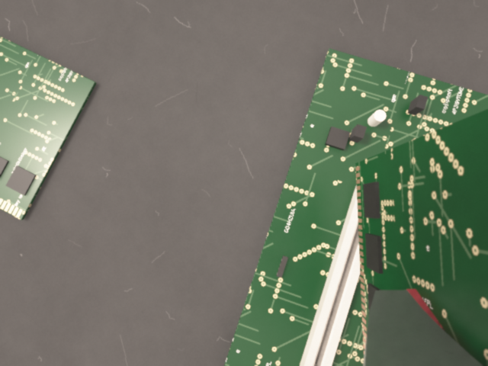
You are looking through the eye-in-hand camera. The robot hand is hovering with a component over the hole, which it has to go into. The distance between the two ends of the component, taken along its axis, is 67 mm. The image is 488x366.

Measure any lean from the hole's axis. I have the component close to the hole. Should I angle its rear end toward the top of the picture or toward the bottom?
Top

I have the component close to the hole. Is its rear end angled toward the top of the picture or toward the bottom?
Bottom

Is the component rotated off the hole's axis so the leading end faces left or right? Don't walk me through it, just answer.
left

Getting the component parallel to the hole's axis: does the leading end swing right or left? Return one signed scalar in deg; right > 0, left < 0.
1.6

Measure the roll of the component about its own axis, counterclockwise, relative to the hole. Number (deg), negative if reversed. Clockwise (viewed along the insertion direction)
19.8

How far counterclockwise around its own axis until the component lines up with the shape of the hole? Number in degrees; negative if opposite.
-19.8

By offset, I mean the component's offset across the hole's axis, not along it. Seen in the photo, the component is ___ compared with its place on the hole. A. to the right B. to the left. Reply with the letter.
B

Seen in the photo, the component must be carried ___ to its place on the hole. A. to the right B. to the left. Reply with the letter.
A

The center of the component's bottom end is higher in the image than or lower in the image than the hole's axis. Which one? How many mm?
lower, 1.2 mm

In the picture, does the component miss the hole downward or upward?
It misses downward in the picture.
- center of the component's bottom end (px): (363, 285)
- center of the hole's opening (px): (347, 269)
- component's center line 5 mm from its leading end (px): (368, 289)
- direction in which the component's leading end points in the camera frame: [0.03, 0.06, 1.00]
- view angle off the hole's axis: 15.5 deg
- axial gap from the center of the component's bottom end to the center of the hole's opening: 23.5 mm
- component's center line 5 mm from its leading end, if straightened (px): (367, 288)
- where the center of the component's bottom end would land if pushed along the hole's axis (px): (345, 273)
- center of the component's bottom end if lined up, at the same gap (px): (365, 281)
